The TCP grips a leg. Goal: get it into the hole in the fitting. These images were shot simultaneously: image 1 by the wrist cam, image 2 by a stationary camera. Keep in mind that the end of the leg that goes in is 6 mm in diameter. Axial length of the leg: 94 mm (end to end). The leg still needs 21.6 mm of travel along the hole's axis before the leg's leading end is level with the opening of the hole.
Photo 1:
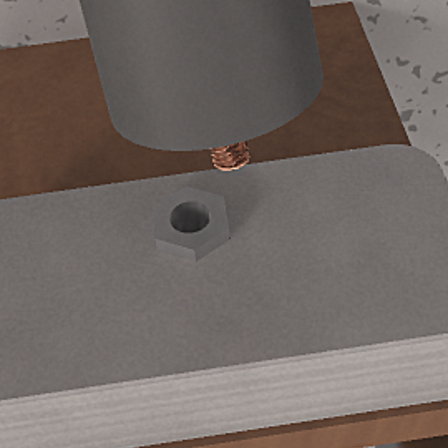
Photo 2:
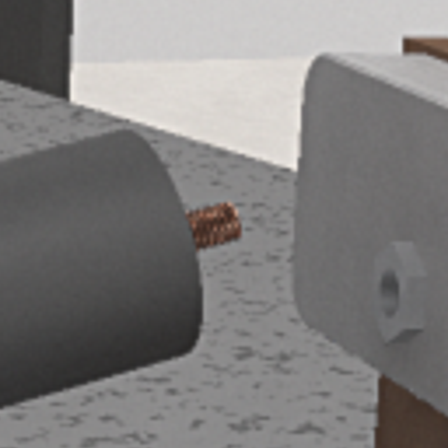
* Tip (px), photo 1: (231, 160)
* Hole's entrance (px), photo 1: (190, 217)
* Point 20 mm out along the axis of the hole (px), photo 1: (178, 135)
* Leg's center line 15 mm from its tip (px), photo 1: (213, 77)
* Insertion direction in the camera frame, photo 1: [0.09, 0.82, 0.56]
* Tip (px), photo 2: (233, 220)
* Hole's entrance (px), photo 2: (389, 293)
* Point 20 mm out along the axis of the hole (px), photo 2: (258, 295)
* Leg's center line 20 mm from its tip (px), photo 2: (103, 256)
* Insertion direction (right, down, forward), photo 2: [0.89, -0.02, 0.45]
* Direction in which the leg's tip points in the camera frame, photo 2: [0.85, -0.26, 0.46]
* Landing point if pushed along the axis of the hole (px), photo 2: (373, 220)
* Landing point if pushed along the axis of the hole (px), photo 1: (240, 251)
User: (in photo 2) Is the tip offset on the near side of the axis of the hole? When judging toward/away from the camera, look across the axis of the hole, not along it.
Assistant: No
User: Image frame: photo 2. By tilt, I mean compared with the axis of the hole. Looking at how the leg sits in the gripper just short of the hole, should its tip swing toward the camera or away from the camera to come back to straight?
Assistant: Its tip should swing 2° toward the camera.
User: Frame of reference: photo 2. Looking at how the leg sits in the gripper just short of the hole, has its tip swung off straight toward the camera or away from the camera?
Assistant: Its tip has swung 2° away from the camera.
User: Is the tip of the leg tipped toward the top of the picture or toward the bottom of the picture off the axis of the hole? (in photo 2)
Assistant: Up
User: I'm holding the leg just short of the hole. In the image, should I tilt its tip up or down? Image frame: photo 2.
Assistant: Down
